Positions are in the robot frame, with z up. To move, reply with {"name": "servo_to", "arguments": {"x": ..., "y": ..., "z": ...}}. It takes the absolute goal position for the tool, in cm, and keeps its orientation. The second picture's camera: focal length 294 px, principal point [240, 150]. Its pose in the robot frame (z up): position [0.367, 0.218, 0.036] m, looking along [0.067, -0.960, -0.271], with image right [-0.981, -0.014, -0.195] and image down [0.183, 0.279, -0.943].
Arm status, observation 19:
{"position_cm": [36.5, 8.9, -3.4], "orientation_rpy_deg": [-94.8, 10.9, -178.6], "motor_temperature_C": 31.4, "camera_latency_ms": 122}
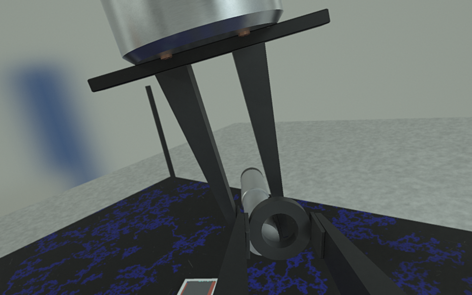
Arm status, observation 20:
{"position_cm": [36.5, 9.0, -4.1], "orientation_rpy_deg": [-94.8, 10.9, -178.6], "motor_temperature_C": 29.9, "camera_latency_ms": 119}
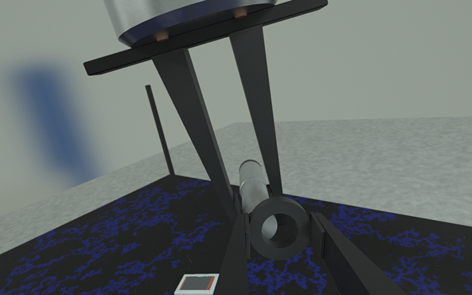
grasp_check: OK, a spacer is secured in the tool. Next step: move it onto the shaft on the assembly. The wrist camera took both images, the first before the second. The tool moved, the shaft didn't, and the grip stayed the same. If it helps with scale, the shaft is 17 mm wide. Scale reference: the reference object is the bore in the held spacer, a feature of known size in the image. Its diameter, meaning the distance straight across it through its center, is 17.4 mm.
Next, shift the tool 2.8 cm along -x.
{"name": "servo_to", "arguments": {"x": 33.7, "y": 9.0, "z": -4.1}}
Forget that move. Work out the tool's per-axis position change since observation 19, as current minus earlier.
[0.0, 0.1, -0.7]
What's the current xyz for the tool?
[36.5, 9.0, -4.1]
